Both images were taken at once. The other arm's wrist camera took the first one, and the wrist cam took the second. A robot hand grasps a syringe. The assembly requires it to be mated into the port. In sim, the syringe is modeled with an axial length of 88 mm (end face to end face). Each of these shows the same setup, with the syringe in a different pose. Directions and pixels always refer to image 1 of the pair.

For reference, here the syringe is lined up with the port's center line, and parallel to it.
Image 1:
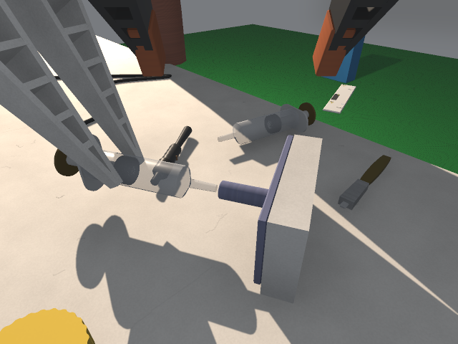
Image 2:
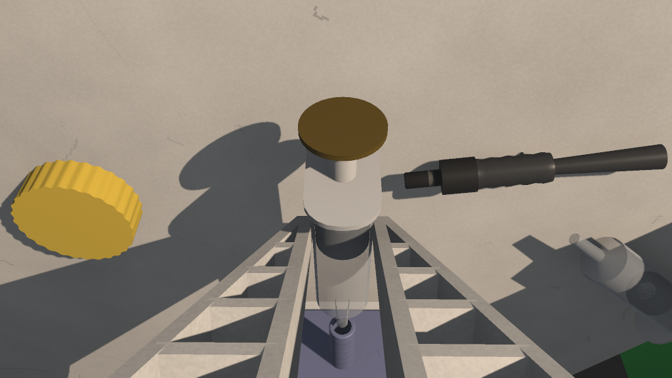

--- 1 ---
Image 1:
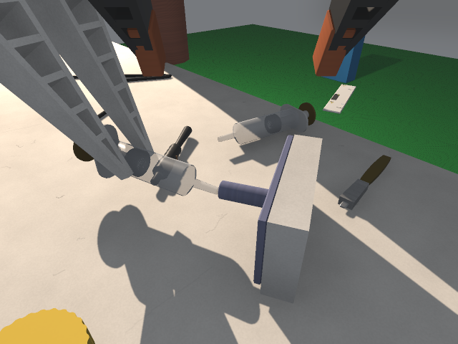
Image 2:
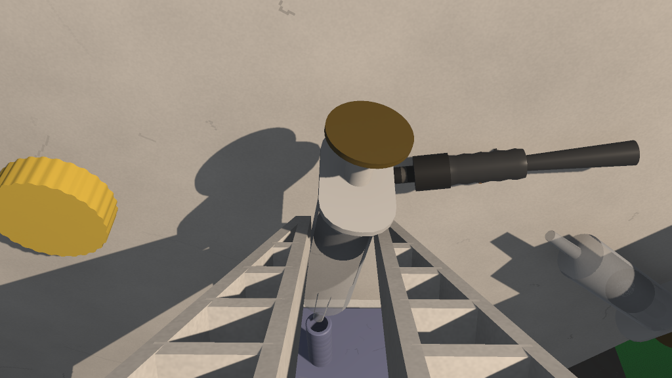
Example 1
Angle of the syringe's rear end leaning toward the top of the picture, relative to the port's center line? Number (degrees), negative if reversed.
7
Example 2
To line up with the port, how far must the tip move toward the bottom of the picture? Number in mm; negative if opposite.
-1.1
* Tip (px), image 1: (217, 191)

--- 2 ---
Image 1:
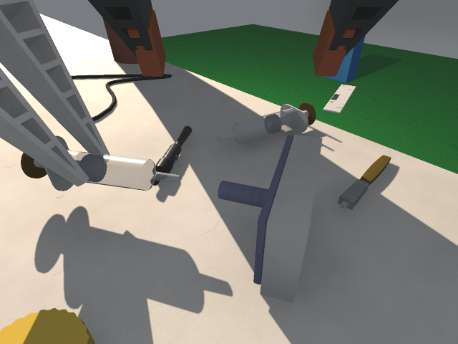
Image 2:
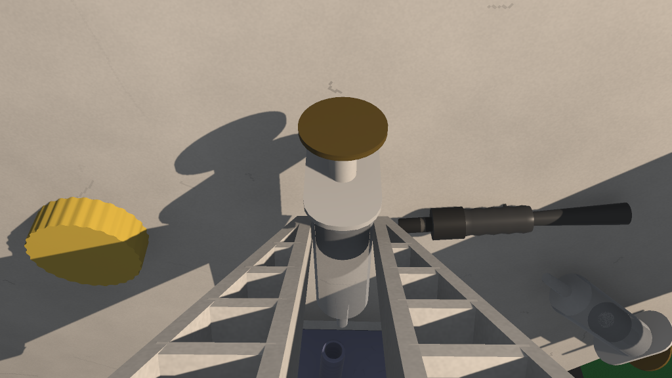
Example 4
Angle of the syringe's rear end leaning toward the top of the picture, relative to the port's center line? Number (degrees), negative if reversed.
-4
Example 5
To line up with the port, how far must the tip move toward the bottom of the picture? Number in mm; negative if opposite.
1.0
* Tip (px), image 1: (179, 178)

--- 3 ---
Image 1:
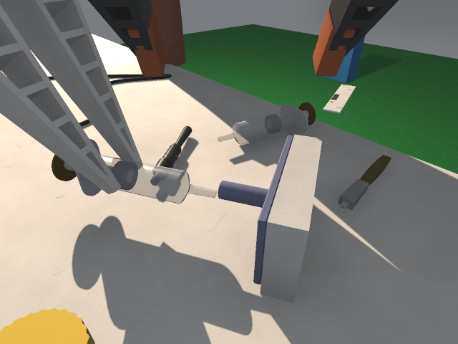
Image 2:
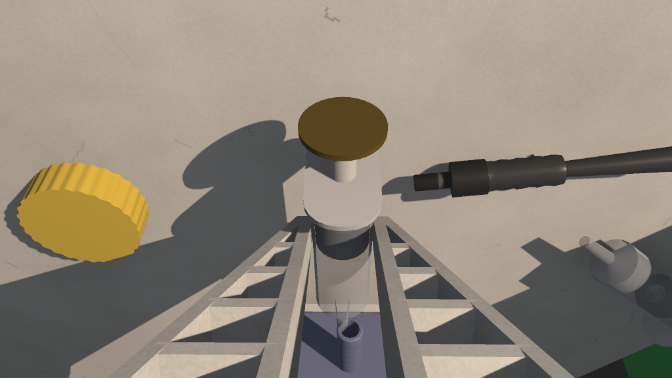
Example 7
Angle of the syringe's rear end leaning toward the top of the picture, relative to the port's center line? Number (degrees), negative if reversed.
0
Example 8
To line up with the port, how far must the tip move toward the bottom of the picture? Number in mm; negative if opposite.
-2.8
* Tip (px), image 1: (215, 194)

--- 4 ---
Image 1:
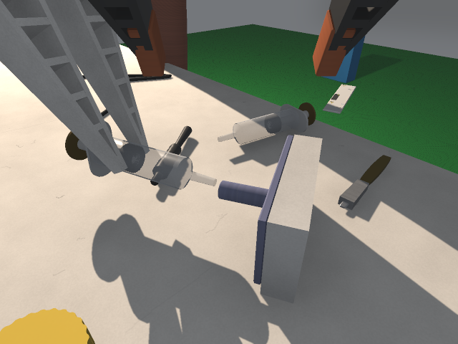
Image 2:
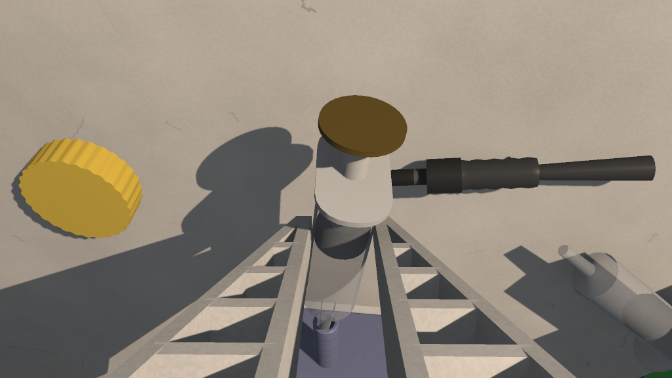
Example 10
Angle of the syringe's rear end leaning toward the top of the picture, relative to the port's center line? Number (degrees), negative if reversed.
5
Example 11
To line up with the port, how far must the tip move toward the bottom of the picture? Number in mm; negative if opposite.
2.7
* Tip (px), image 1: (215, 182)

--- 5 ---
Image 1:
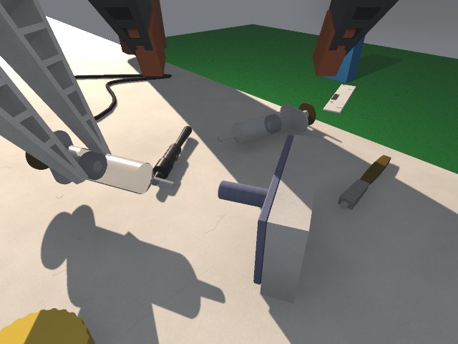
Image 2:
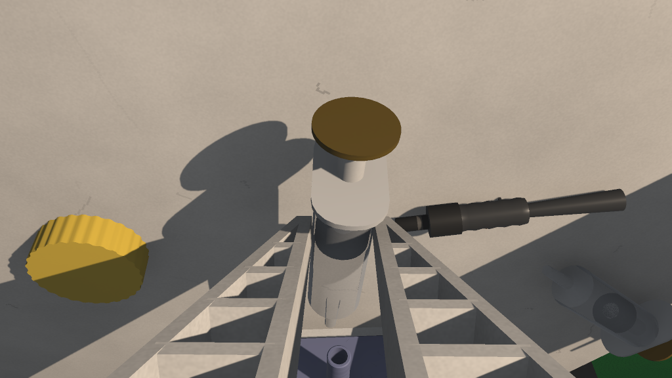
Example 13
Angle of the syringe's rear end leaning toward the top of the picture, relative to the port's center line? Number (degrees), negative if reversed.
2
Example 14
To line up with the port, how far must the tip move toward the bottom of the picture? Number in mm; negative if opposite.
-3.0
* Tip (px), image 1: (173, 186)
